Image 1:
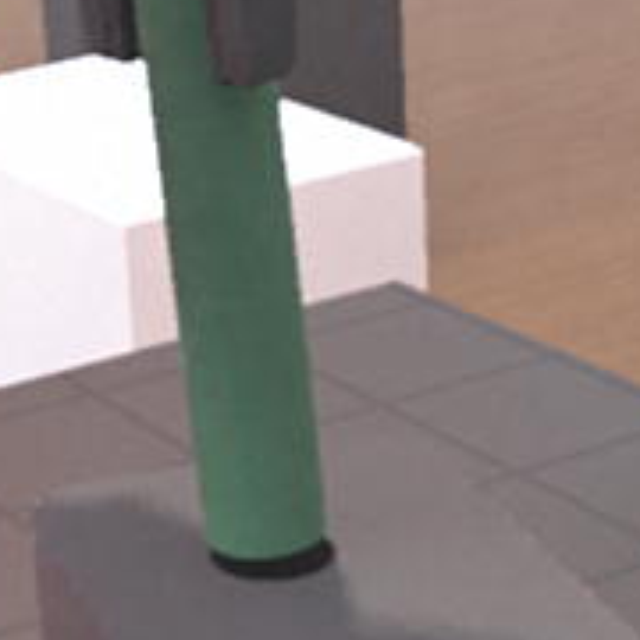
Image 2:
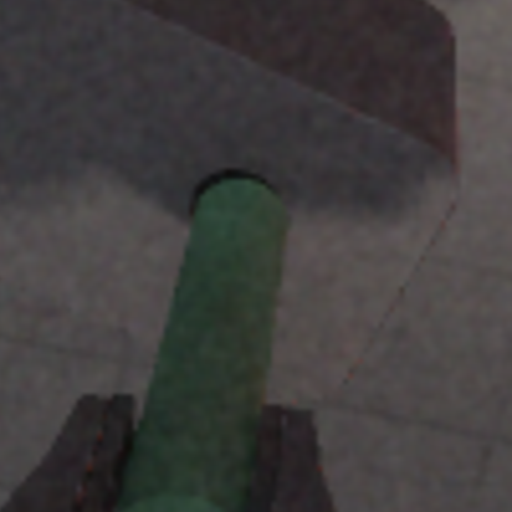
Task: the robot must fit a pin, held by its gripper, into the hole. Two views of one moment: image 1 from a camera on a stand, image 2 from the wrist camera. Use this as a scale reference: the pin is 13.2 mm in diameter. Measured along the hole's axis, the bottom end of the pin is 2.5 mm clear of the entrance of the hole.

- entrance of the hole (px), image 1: (273, 553)
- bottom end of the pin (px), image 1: (266, 529)
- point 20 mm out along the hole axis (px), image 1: (263, 381)
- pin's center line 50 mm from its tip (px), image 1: (212, 87)
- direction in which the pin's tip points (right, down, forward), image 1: [0.16, 0.93, 0.33]
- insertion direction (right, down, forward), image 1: [0.10, 0.94, 0.32]
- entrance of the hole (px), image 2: (236, 212)
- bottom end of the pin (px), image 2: (241, 221)
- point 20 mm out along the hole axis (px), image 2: (218, 287)
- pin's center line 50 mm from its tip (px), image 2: (201, 424)
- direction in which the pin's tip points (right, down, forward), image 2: [-0.01, -0.47, 0.88]
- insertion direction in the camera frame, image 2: [0.01, -0.51, 0.86]
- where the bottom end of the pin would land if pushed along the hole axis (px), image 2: (243, 213)
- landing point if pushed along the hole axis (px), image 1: (267, 550)
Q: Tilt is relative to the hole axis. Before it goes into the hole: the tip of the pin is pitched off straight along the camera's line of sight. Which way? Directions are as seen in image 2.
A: Away from the lens
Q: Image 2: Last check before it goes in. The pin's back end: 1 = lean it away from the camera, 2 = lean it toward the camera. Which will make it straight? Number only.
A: 1
